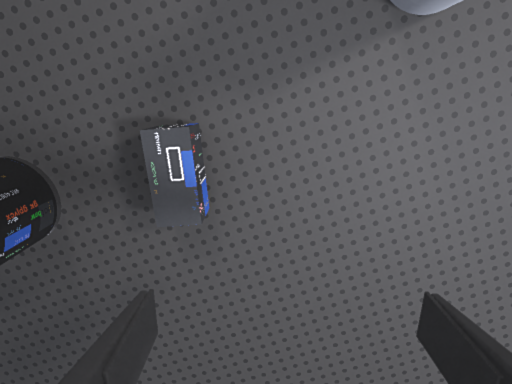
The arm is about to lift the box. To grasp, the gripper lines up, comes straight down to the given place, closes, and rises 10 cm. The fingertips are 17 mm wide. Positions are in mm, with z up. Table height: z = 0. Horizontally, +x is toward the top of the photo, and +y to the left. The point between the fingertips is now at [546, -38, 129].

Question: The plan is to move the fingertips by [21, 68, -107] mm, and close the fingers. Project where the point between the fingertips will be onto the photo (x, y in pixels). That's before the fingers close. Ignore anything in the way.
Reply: [165, 172]

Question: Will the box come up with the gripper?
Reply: Yes.

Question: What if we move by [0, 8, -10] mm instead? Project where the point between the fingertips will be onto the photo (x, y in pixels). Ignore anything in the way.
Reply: [262, 293]

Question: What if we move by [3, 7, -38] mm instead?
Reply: [263, 248]

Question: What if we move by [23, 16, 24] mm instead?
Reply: [229, 298]

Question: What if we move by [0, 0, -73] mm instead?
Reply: [275, 223]

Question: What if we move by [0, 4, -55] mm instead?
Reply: [269, 238]

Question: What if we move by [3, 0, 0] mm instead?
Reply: [288, 303]

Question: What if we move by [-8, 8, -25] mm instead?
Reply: [260, 289]
